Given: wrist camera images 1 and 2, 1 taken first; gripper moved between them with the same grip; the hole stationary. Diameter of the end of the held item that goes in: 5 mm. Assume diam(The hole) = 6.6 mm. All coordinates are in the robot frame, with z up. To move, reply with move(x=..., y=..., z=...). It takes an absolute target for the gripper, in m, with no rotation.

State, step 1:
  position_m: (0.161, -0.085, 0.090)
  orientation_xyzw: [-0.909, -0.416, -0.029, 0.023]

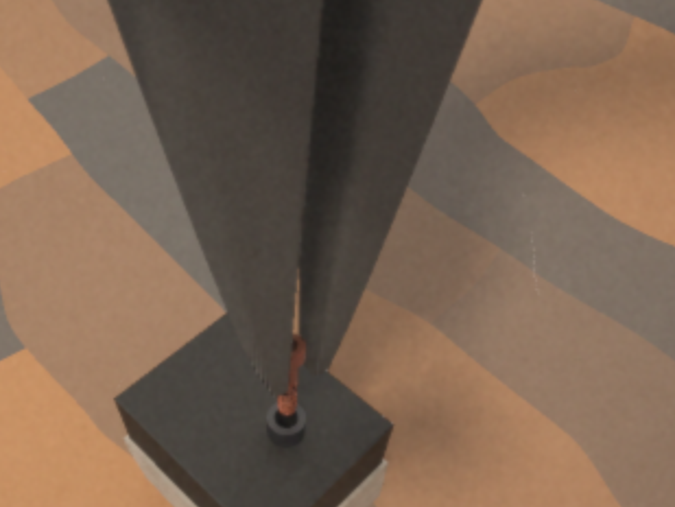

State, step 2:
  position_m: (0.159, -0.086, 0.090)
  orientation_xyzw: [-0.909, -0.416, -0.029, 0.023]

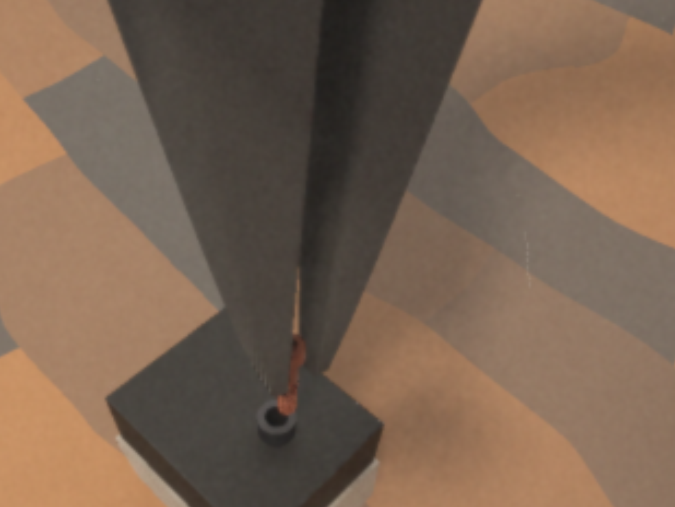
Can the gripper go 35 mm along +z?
move(x=0.159, y=-0.086, z=0.125)
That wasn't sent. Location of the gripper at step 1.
(0.161, -0.085, 0.090)
